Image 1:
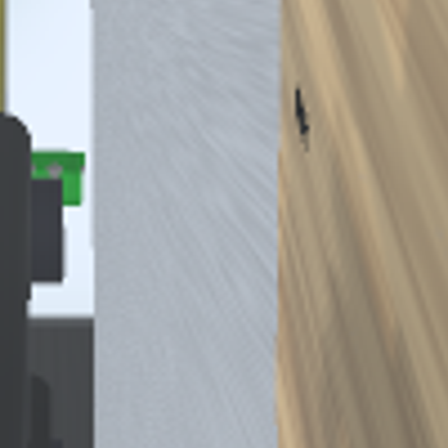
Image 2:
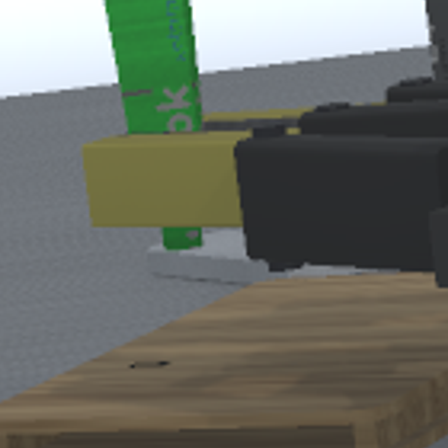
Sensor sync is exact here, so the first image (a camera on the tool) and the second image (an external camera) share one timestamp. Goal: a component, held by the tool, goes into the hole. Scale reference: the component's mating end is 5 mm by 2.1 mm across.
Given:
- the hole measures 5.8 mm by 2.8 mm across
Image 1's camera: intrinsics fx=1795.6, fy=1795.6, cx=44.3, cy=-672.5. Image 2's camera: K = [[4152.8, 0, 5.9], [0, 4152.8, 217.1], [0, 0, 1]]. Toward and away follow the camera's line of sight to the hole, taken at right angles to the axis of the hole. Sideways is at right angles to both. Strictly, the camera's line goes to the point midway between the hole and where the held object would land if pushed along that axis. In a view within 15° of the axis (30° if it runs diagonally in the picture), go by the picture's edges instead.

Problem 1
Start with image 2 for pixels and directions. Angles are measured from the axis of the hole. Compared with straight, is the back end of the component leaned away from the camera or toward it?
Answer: Away from the camera
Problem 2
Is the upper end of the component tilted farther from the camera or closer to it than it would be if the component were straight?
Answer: farther
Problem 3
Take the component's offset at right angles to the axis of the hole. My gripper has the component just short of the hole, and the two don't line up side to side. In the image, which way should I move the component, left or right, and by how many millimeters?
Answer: Left, 7 mm
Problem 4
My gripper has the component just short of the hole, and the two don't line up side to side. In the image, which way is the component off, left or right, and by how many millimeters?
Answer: Right, 7 mm
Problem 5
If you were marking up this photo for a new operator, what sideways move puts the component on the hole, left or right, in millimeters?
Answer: Left, 7 mm
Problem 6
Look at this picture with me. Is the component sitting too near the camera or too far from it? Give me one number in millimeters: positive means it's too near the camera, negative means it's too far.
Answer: +3 mm
